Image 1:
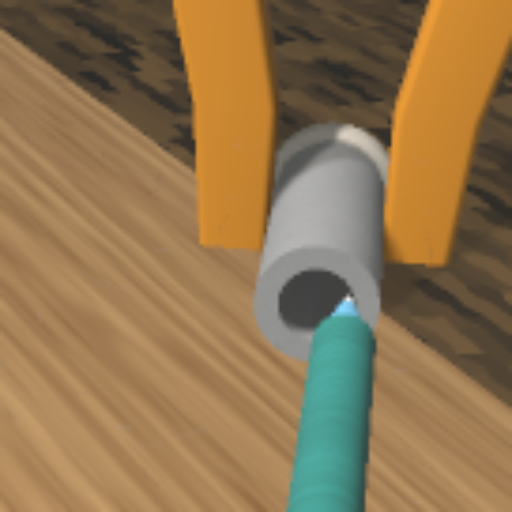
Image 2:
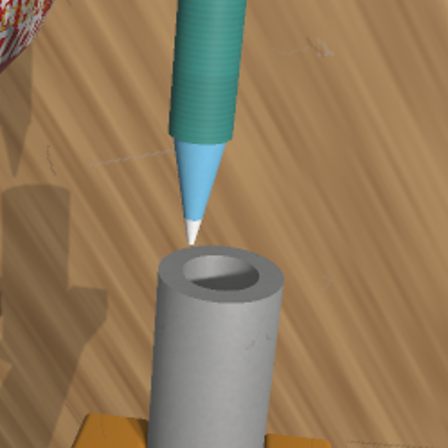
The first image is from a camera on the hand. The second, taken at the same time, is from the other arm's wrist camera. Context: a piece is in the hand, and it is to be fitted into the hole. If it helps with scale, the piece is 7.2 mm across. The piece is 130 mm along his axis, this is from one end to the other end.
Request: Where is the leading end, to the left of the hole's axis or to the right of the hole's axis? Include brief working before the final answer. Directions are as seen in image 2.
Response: Leading end at (190, 243), hole at (220, 272)
Gap along the axis ≈ 5.0 mm
Pushed straight in, it lands at (187, 281)
Its miss has a component of 32.0 px to the left
Scale that way ≈ 8.33 px/mm
Offset = 32.0 / 8.33 = 3.8 mm
Answer: left
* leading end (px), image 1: (348, 299)
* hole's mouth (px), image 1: (316, 305)
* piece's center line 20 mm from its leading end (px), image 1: (341, 367)
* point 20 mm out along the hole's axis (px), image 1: (308, 373)
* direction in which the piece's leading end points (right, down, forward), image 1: [0.15, -0.43, 0.89]
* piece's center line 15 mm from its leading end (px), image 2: (201, 120)
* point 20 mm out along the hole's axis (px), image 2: (235, 114)
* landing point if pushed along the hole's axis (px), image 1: (350, 283)
